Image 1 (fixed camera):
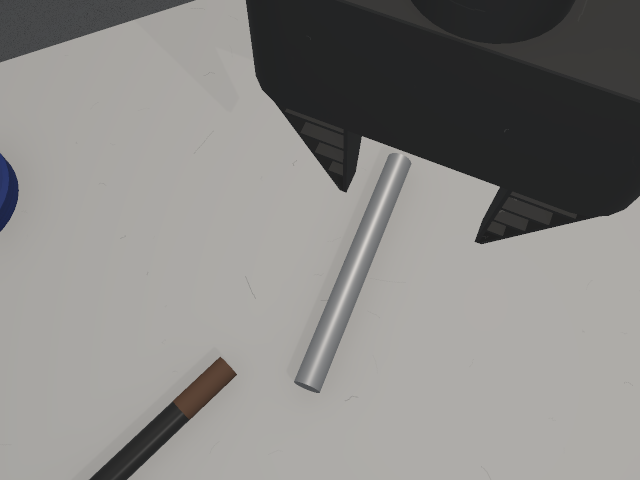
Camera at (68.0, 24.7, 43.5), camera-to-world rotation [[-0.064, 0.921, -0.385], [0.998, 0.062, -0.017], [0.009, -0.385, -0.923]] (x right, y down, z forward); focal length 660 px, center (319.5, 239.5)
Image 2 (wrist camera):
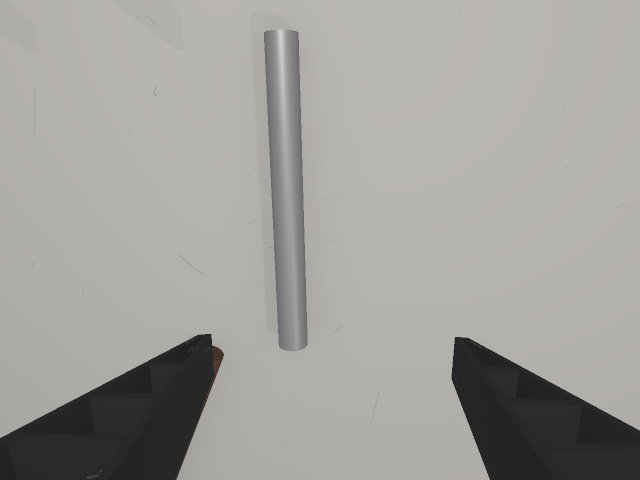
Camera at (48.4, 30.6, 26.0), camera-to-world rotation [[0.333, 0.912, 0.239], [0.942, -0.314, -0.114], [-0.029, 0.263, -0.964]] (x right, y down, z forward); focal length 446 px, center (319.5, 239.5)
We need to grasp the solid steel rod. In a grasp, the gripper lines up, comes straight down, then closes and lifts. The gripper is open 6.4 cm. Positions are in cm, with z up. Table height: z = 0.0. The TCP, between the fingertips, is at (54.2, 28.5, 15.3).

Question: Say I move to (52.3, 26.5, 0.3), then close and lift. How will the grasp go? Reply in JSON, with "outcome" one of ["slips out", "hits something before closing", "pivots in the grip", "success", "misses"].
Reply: {"outcome": "success"}

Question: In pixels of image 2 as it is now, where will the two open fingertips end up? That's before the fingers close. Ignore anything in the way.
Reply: (235, 205) and (344, 206)

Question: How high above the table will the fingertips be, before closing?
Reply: 0.3 cm

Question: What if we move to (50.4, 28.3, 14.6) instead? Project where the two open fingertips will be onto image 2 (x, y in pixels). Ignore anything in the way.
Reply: (155, 220) and (398, 221)

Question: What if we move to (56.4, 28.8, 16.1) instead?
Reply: (248, 434) and (494, 439)

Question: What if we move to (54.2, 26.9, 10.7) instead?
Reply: (205, 303) and (377, 305)

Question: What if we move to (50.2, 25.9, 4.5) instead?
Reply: (190, 185) and (321, 185)
